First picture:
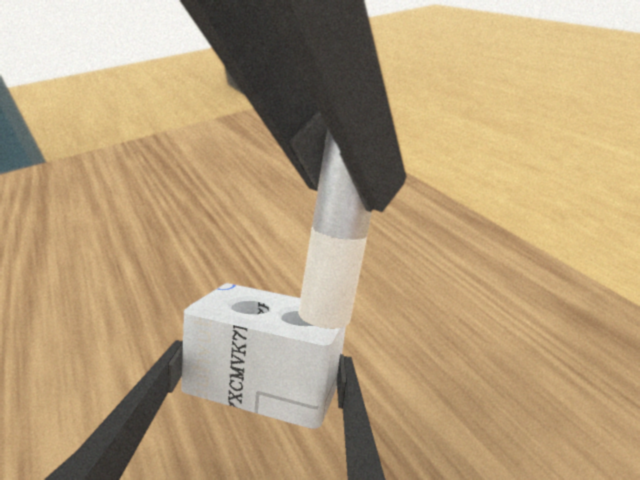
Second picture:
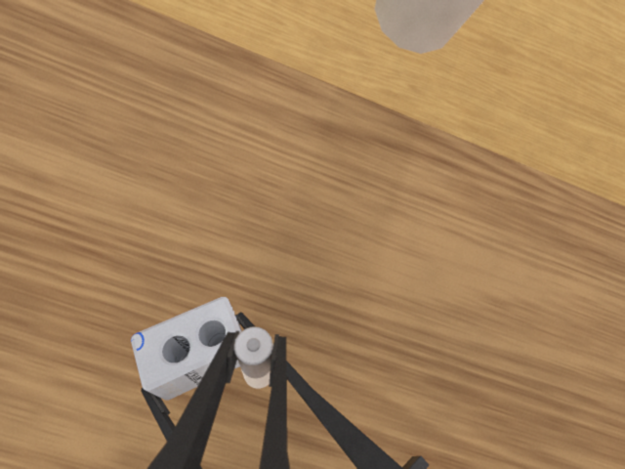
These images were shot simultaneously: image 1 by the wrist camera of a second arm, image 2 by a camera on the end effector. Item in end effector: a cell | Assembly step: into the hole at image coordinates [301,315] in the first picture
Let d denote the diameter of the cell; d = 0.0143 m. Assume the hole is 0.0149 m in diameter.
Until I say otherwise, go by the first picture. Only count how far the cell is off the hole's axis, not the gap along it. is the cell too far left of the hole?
no

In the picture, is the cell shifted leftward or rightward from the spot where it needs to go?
It's shifted rightward.

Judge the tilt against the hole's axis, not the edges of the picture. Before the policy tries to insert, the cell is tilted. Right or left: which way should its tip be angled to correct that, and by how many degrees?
Right, 3 degrees

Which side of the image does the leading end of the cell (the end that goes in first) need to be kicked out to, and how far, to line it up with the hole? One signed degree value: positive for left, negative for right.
-3°

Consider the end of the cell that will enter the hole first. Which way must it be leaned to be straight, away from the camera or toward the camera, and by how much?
Toward the camera, 3°

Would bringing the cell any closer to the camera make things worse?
Yes

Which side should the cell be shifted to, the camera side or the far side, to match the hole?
The far side, 38.1 mm.
